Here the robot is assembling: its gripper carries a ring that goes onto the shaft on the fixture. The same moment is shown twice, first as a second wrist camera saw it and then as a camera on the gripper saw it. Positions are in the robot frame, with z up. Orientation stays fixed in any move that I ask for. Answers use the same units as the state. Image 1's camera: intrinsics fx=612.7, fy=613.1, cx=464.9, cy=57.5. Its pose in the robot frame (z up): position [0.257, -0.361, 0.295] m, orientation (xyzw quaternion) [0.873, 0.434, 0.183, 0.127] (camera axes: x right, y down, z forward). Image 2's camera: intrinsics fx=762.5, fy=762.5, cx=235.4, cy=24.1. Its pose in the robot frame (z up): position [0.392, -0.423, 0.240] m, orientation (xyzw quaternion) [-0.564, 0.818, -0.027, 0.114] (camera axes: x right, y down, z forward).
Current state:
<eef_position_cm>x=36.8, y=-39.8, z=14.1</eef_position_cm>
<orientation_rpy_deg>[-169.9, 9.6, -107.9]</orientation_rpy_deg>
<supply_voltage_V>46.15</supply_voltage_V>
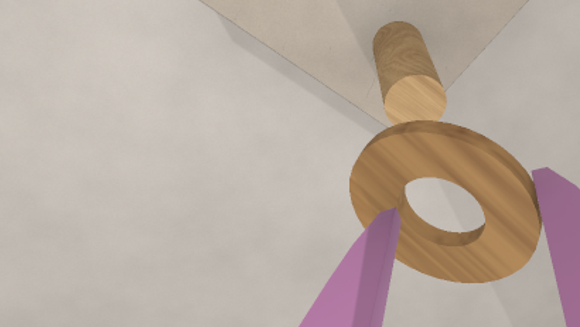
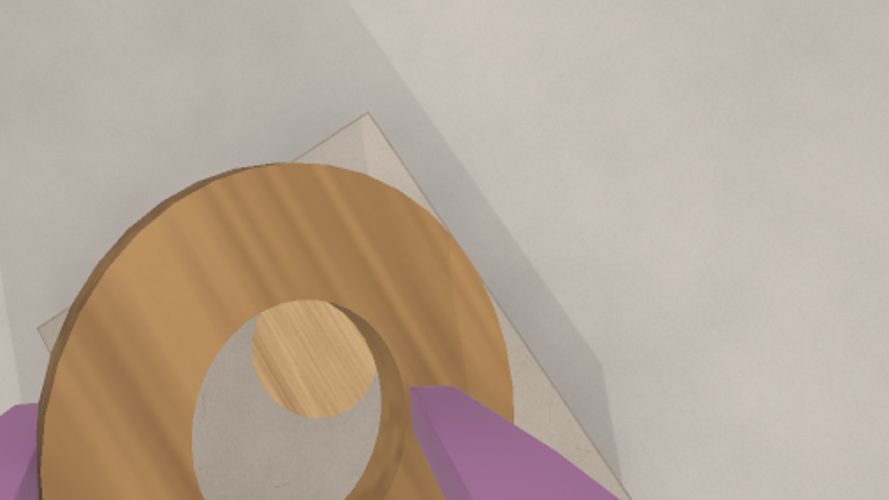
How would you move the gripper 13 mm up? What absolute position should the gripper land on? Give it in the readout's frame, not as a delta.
x=36.8, y=-39.8, z=15.4
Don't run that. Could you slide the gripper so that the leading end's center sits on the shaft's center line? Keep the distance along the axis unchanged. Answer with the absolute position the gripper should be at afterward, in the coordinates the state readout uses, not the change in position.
x=36.2, y=-39.6, z=14.1
